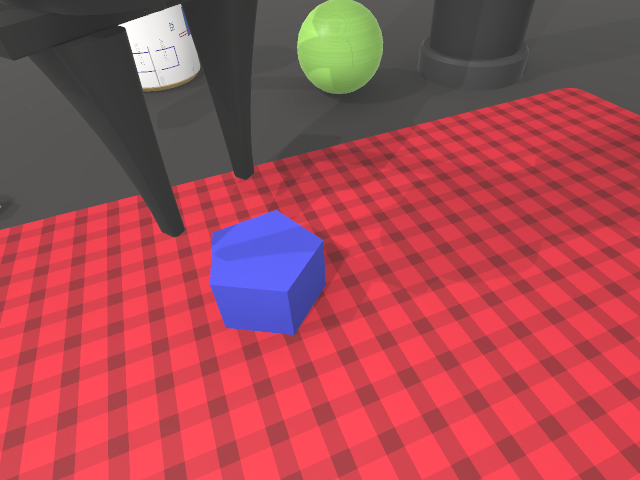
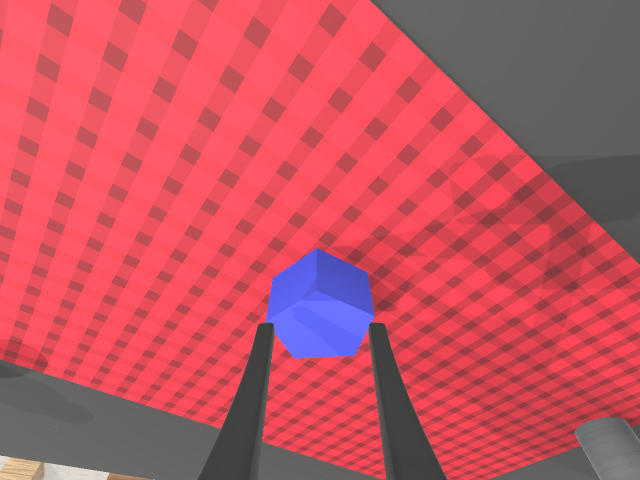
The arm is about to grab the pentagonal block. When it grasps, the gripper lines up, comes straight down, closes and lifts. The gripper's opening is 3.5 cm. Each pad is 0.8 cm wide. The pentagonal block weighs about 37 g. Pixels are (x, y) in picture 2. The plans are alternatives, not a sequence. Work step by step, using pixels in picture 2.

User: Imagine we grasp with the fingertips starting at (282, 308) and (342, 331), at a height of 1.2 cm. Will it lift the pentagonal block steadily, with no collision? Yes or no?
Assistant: Way in: a finger hits the pentagonal block at (273, 326).
Answer: No

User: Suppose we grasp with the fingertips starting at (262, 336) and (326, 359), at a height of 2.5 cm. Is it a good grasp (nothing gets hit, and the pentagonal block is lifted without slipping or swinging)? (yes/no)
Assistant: Way in: clear.
The fingers overlap it by 0.3 cm from their tips.
They only catch its edge, so the first finger pushes it aside.
Answer: no
